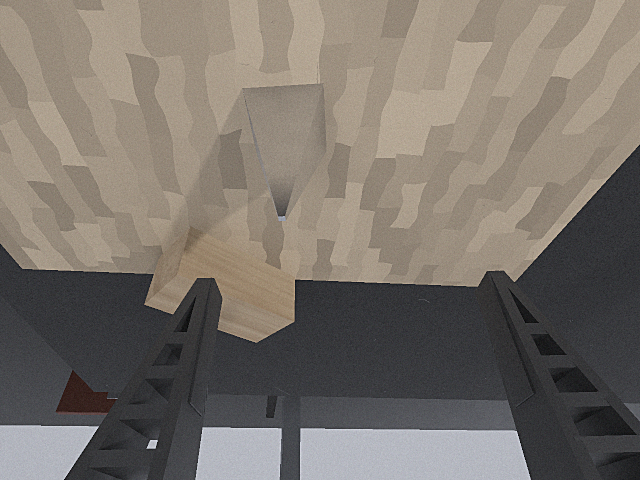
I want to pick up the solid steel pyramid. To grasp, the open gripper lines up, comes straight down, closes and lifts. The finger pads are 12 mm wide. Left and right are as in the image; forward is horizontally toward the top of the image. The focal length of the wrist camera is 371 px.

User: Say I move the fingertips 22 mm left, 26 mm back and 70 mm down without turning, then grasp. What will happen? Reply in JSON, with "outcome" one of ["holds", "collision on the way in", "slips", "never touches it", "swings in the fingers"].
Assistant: {"outcome": "holds"}
